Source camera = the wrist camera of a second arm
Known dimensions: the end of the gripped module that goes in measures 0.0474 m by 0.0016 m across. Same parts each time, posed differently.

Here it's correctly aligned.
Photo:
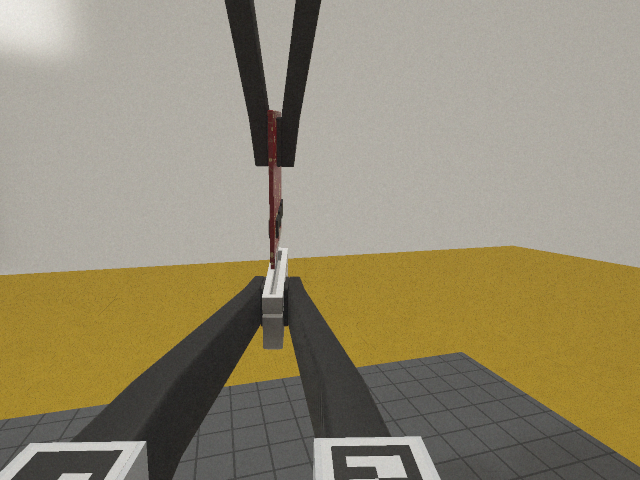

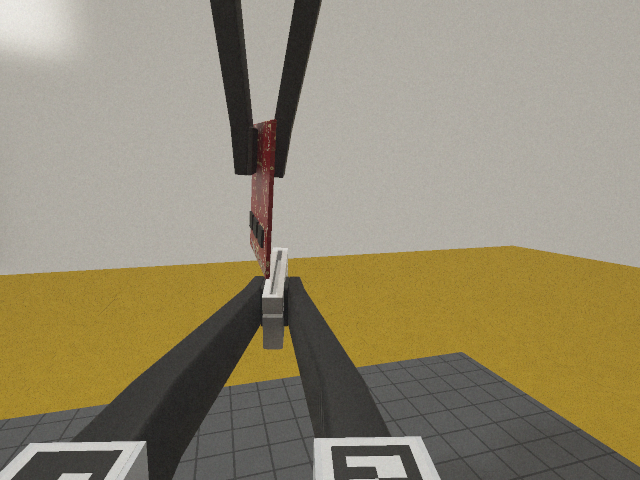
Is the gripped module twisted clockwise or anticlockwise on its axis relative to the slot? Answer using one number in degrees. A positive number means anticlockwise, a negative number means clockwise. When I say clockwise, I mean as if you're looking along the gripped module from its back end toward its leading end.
14.5
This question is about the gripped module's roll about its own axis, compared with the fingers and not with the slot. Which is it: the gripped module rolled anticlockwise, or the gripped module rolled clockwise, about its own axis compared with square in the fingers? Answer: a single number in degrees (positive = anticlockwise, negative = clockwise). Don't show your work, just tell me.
14.5
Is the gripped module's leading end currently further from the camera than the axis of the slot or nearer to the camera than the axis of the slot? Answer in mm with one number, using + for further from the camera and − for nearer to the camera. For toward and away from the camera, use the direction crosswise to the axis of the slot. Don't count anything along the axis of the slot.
-2.7
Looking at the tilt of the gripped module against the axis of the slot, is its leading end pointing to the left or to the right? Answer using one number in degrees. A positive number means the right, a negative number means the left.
-3.3
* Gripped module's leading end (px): (258, 259)

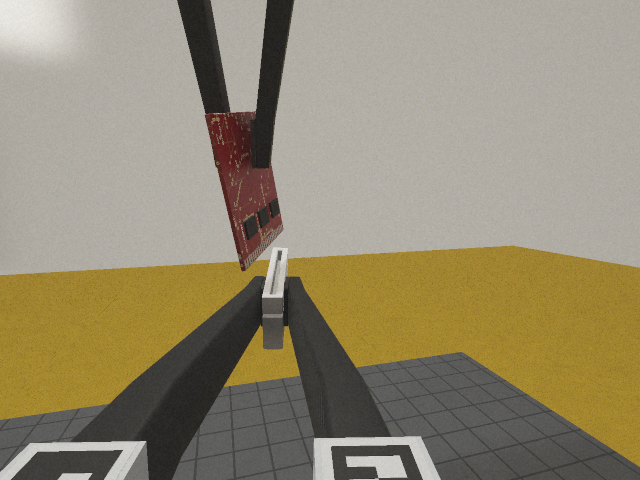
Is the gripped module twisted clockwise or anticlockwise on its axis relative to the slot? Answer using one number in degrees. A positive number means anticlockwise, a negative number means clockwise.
-14.8
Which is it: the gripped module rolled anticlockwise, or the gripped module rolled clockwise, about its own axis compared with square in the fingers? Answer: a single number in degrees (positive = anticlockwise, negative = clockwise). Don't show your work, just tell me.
-16.9
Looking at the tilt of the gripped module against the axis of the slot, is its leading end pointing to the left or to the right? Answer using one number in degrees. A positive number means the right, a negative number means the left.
9.9
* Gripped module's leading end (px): (265, 247)

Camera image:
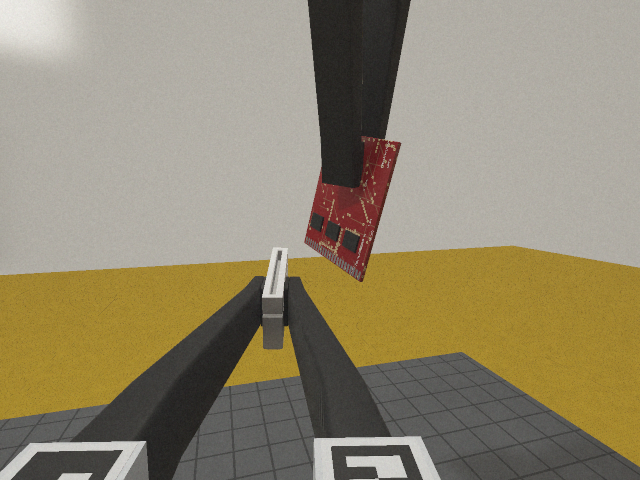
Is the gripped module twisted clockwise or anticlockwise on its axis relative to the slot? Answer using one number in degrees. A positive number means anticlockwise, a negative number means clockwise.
28.3
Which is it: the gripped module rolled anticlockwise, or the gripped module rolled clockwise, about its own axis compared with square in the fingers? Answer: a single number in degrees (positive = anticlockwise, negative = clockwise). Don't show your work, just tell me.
-21.0
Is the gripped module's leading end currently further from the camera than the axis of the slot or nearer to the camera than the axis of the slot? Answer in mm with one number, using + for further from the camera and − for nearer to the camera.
4.6
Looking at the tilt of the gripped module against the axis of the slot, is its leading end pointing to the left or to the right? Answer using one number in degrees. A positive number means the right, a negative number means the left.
-11.5
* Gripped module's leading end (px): (330, 260)

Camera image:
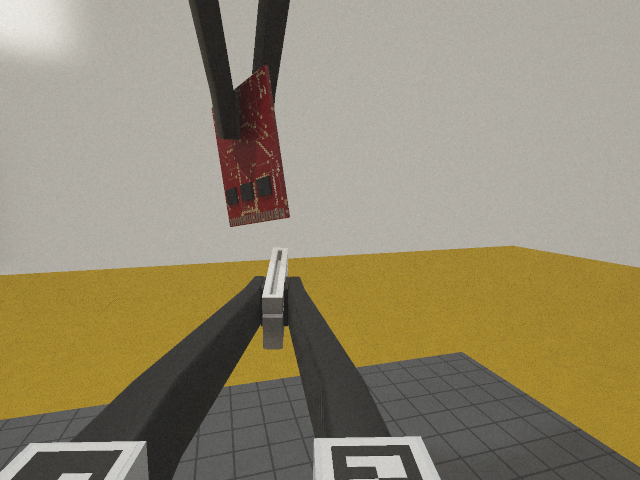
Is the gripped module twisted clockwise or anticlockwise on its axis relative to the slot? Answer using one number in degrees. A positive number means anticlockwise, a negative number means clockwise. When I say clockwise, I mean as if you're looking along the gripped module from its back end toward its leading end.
38.2
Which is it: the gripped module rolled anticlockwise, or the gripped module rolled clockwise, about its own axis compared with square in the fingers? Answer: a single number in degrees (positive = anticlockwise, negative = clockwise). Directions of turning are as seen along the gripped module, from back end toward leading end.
16.9
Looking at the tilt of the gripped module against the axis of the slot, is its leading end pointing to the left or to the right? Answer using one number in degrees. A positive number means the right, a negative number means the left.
7.3
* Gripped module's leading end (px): (256, 222)

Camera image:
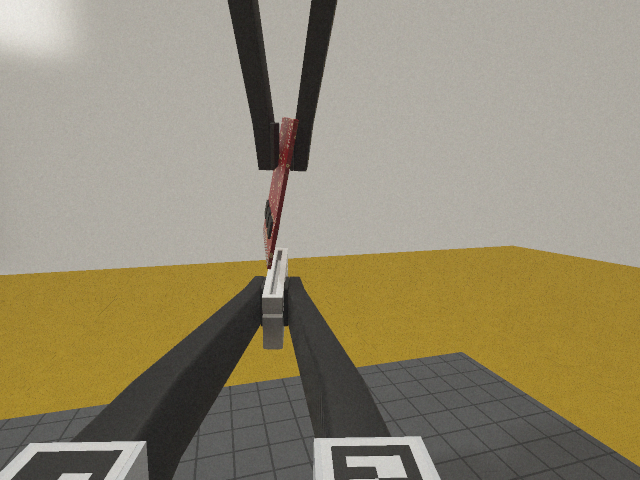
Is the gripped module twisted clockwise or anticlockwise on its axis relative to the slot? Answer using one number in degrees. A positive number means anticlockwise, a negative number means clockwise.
7.8
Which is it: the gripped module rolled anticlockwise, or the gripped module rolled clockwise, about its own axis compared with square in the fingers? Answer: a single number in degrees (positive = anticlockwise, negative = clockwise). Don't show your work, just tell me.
11.3
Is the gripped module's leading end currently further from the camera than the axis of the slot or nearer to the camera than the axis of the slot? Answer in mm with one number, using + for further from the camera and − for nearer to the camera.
4.4
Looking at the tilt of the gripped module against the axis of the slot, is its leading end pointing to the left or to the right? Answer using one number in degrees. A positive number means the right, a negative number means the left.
-10.5
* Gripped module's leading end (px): (266, 247)

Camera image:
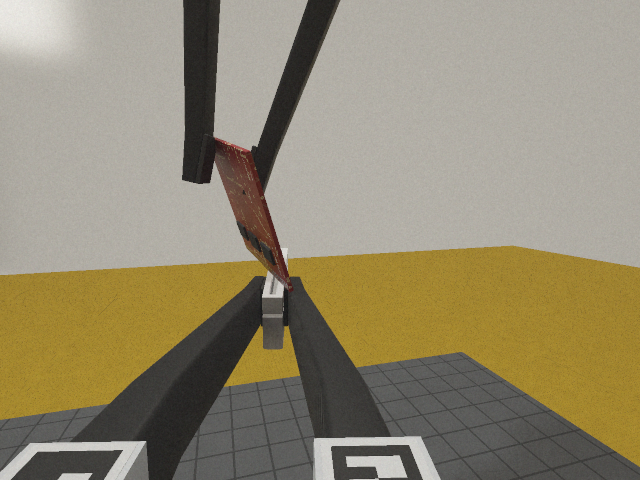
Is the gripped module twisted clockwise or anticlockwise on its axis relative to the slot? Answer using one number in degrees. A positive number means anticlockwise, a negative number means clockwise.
28.1
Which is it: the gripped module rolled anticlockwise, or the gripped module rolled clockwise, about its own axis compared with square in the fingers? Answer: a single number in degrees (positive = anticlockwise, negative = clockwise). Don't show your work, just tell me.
33.0
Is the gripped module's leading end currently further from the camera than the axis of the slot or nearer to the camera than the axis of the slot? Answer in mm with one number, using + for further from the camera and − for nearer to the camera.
-1.5
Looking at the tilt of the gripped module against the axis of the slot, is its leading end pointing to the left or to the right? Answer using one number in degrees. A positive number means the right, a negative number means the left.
14.8
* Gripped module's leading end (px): (267, 267)

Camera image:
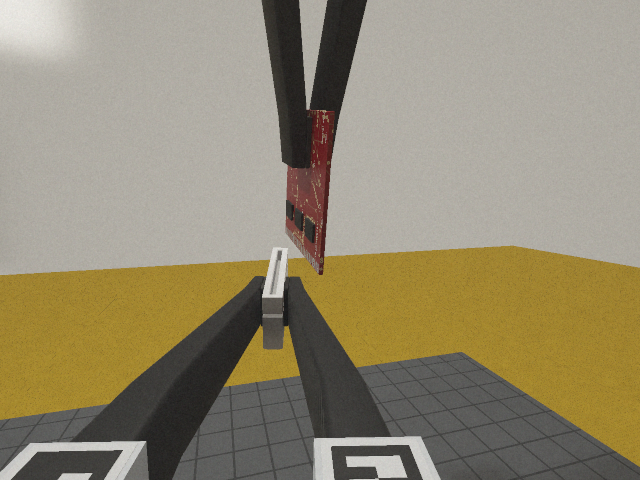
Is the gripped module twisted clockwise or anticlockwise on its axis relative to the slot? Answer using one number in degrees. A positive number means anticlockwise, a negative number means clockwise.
17.3
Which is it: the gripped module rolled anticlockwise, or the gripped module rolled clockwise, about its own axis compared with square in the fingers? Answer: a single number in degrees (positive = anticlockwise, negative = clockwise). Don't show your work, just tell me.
0.0
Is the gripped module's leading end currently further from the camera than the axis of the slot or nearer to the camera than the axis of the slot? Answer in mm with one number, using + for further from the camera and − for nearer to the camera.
-6.4
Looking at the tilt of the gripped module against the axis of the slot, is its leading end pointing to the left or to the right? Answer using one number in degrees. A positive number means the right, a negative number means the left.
-1.8
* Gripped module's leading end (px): (301, 251)
